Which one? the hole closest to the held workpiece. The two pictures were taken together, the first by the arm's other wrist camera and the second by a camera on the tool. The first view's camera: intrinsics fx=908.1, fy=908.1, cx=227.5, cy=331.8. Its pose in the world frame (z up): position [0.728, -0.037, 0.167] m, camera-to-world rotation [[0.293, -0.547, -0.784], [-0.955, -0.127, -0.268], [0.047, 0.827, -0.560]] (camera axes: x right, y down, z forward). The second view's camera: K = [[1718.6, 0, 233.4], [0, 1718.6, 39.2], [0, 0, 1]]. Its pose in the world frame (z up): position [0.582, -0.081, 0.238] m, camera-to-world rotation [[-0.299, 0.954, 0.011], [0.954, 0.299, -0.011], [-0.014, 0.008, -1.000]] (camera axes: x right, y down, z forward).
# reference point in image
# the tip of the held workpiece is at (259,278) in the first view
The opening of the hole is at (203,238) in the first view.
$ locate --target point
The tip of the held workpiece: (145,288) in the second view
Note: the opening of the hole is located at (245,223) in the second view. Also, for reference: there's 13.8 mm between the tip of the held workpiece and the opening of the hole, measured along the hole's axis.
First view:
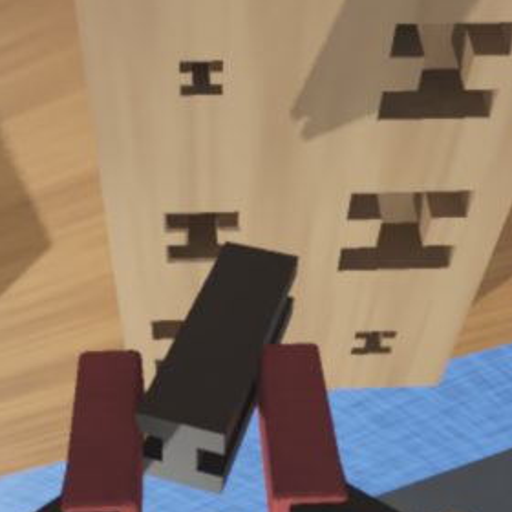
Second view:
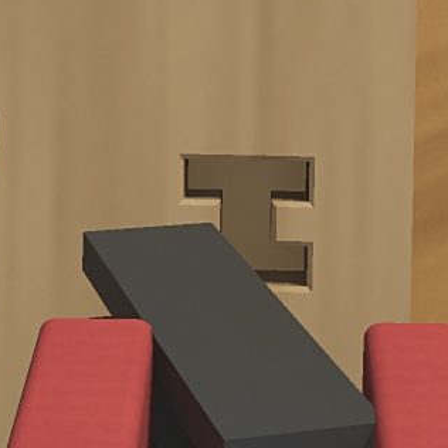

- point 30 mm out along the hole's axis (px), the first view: (208,373)
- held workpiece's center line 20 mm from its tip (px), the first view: (226,351)
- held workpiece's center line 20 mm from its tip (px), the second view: (208,376)
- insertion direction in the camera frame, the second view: [0.01, -0.01, 1.00]
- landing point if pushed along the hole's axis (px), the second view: (154,269)
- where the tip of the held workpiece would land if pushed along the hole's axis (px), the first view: (254,218)
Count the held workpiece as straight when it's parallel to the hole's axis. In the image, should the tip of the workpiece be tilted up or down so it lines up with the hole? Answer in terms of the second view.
down
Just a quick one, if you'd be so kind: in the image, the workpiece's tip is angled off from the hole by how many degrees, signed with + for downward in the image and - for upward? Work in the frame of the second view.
-14°
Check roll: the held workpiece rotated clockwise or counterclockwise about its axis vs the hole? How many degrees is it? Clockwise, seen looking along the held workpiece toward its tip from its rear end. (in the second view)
1 degree counterclockwise
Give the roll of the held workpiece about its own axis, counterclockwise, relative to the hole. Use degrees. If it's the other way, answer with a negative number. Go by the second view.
1
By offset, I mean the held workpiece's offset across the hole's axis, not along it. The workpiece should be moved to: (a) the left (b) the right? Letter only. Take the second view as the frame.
b
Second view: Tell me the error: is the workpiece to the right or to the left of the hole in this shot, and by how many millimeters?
To the left, 9.7 millimeters
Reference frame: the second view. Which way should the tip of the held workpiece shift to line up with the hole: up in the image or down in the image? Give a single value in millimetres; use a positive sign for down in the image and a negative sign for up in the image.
-4.9
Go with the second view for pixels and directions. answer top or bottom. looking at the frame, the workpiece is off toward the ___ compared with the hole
bottom
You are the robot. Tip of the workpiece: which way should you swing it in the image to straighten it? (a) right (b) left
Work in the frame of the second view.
a
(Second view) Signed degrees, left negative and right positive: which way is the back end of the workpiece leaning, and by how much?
+19°
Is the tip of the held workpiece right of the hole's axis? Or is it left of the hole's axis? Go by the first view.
right
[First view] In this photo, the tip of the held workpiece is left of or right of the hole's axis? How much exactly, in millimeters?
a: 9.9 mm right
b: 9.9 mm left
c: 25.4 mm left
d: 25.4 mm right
a
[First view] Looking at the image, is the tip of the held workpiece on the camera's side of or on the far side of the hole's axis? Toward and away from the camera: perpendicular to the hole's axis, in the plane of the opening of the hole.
camera's side
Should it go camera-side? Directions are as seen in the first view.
No.
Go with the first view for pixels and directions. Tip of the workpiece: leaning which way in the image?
Right
